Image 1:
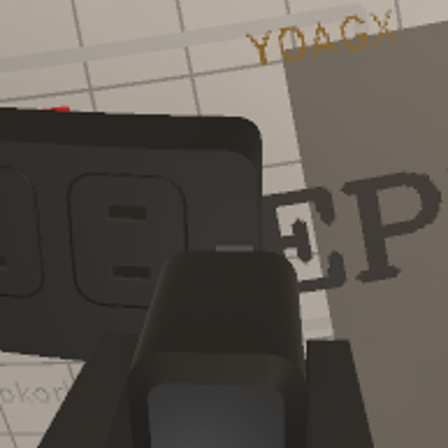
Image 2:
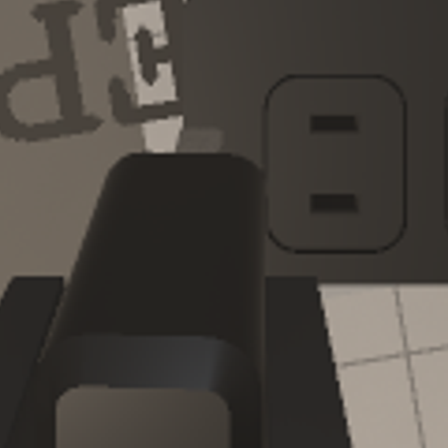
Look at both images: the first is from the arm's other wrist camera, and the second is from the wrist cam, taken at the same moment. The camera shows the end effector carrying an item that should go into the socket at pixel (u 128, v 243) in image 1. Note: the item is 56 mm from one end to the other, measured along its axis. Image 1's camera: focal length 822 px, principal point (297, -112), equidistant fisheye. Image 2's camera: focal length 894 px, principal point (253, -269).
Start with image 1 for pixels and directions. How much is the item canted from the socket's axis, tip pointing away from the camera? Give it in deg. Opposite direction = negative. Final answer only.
4
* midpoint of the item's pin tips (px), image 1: (235, 281)
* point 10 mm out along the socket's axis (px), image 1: (117, 266)
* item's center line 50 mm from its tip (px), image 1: (220, 440)
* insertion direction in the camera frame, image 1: [0.00, -0.01, 1.00]
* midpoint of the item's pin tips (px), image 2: (201, 174)
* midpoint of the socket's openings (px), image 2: (335, 163)
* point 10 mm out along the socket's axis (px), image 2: (341, 195)
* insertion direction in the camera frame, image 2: [0.00, 0.01, 1.00]
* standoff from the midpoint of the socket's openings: 8.8 mm
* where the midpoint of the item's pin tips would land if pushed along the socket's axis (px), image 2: (204, 147)
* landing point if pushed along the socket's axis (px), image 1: (238, 259)
